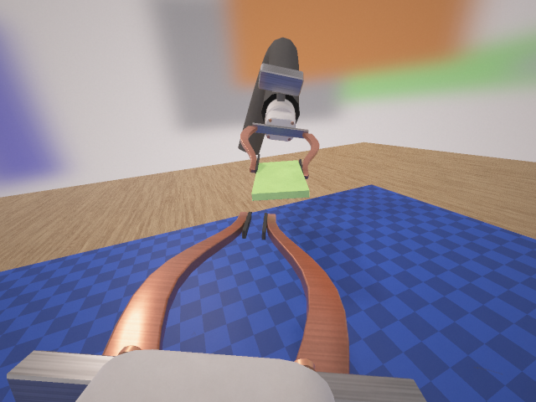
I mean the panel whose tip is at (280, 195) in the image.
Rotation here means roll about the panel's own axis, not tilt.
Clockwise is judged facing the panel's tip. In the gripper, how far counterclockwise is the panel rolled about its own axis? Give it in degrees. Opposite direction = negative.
11.1
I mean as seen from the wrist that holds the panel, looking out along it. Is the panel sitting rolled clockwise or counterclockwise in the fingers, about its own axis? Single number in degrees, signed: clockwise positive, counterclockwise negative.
11.1
